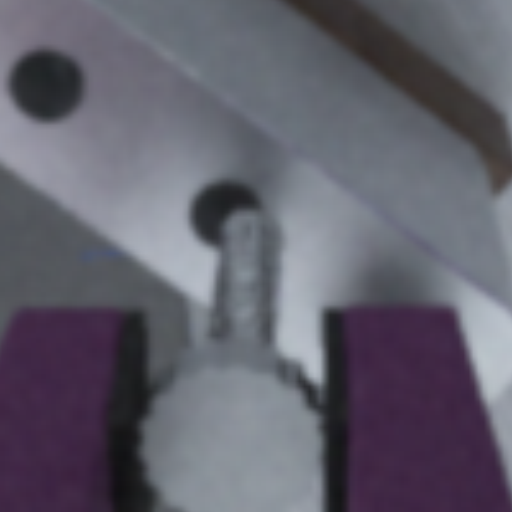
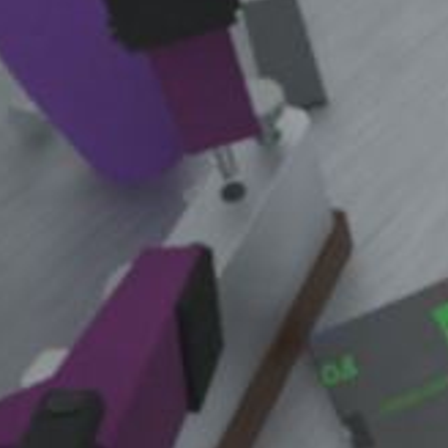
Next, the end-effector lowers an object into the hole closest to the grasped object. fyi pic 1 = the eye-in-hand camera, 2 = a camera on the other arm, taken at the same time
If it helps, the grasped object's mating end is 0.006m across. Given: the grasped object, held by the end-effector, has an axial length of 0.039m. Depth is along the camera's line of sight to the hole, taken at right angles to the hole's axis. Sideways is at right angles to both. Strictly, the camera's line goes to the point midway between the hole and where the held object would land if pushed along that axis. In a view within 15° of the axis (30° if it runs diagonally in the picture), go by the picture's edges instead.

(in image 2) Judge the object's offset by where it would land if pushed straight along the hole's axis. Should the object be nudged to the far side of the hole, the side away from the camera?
No

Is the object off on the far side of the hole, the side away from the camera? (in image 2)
Yes
